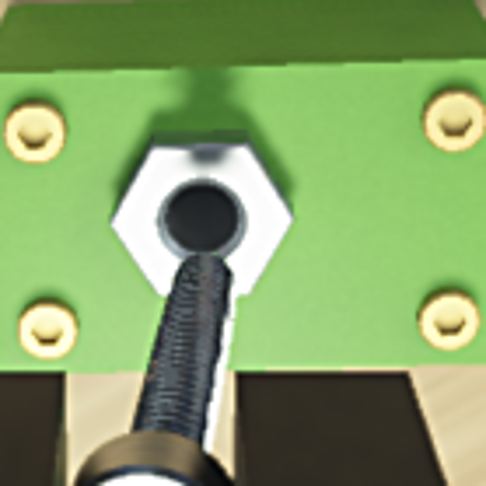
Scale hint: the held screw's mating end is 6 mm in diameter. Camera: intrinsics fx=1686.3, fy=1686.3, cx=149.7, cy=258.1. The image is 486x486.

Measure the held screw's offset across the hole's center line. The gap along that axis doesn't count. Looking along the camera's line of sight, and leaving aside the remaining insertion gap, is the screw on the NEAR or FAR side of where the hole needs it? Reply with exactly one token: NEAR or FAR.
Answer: FAR
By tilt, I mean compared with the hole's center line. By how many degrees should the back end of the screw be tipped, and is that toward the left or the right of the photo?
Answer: 5.3°, toward the right.
